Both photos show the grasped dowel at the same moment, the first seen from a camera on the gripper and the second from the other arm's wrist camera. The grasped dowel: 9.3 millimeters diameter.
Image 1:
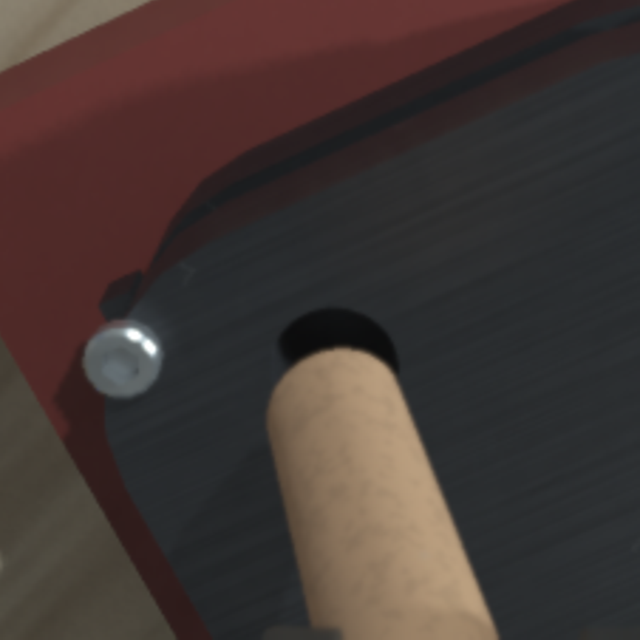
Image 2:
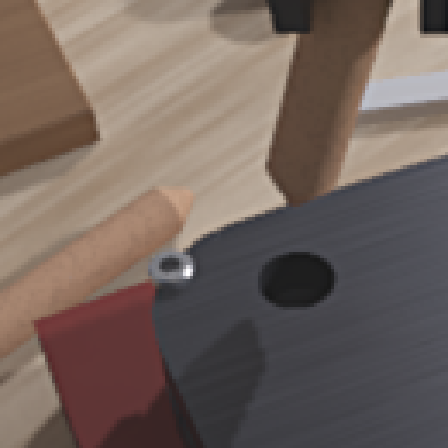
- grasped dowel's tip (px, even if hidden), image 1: (321, 370)
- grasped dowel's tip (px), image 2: (294, 200)
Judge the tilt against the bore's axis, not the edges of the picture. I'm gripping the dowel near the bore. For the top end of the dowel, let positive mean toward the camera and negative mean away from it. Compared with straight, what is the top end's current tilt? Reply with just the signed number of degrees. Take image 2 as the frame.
3
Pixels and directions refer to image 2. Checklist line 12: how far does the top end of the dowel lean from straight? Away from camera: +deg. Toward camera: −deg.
-3°
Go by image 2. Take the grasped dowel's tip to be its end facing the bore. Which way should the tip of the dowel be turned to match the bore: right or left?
Right
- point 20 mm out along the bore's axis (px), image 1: (309, 522)
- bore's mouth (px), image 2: (296, 279)
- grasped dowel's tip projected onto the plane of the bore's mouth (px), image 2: (299, 251)
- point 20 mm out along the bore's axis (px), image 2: (286, 168)
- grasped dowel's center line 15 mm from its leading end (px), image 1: (359, 492)
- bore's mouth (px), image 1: (334, 367)
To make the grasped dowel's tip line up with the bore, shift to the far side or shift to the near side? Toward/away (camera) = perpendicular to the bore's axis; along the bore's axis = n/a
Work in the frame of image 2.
near side
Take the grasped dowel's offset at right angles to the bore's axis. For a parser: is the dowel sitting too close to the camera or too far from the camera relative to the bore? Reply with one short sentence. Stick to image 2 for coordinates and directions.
It is too far from the camera.
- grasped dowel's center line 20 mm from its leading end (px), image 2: (325, 85)
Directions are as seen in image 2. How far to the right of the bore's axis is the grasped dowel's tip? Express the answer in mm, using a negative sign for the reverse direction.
0.6
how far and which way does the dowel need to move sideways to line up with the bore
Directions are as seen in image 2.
0.6 mm left
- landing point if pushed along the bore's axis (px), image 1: (333, 307)
